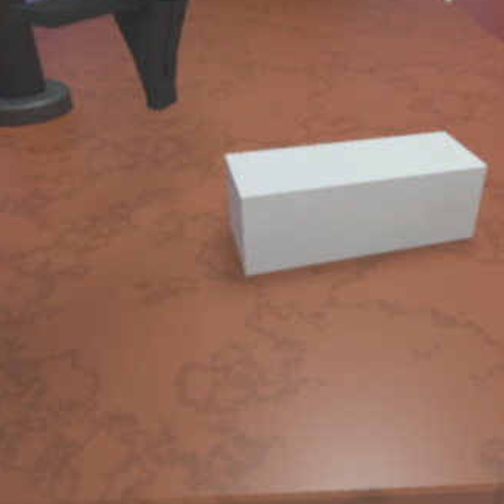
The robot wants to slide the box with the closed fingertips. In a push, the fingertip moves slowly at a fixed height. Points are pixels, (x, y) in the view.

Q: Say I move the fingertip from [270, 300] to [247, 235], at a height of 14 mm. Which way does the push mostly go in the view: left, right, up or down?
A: up

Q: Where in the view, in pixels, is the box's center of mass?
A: [353, 197]

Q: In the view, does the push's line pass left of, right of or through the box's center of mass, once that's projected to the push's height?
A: Left of it

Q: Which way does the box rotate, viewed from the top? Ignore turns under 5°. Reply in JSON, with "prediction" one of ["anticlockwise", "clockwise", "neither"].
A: {"prediction": "clockwise"}
